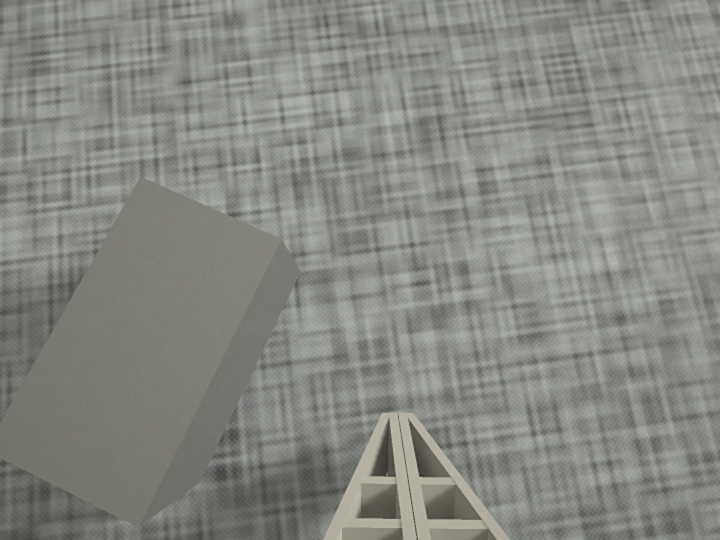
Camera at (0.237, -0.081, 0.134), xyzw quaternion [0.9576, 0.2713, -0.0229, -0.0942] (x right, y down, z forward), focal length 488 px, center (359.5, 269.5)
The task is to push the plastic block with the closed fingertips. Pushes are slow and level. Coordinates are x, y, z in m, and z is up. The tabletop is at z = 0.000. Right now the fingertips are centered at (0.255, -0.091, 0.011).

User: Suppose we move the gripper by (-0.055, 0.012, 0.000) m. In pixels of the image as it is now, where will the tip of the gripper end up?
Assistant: (236, 280)

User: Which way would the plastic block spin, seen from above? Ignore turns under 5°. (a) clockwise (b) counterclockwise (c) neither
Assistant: b
